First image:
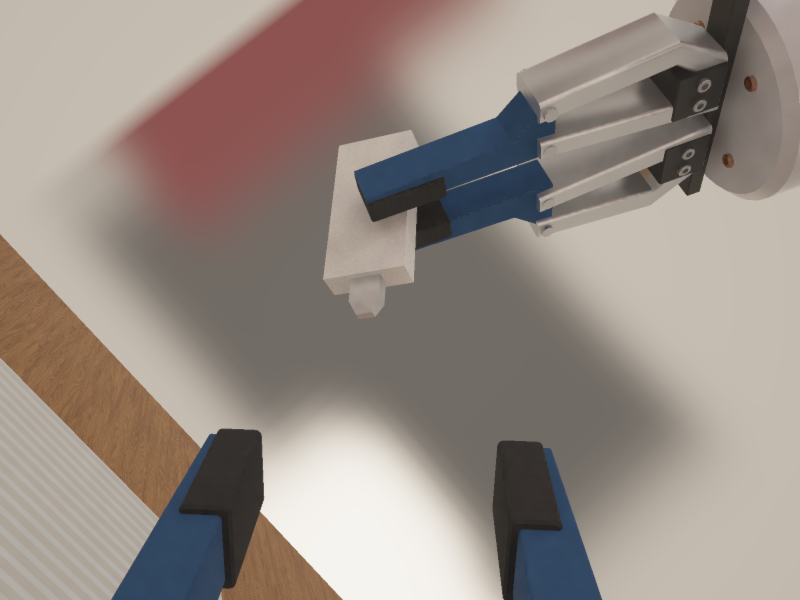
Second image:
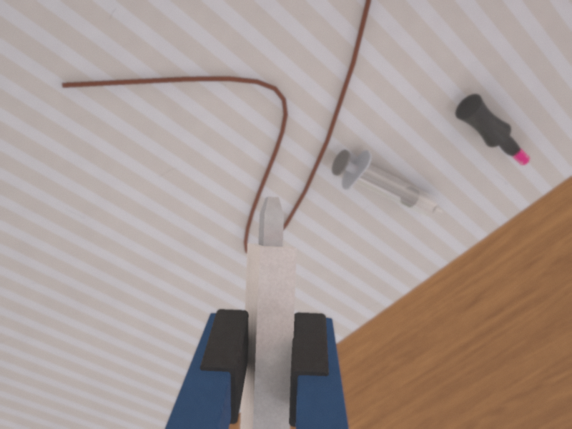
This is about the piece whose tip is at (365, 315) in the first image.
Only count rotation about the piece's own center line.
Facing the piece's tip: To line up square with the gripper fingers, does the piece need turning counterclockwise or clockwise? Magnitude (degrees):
Clockwise, 12°
